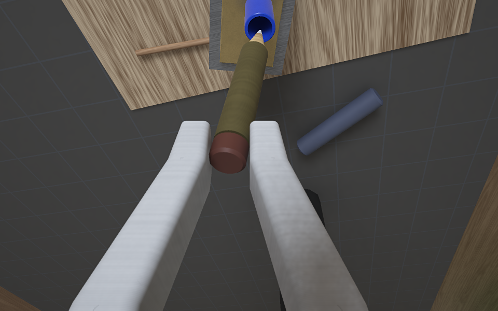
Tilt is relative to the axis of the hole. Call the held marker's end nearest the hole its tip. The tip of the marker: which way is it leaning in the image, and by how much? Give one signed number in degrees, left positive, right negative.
-8.6°
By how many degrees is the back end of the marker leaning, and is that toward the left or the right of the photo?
8.6°, toward the left.
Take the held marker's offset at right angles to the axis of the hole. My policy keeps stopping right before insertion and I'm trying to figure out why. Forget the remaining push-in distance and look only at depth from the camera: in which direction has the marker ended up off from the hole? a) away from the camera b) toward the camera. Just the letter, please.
b
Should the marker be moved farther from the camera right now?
Yes
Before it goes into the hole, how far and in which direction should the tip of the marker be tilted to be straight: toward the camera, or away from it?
3.1° away from the camera
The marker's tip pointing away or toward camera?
toward
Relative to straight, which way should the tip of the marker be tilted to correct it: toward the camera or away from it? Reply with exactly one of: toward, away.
away
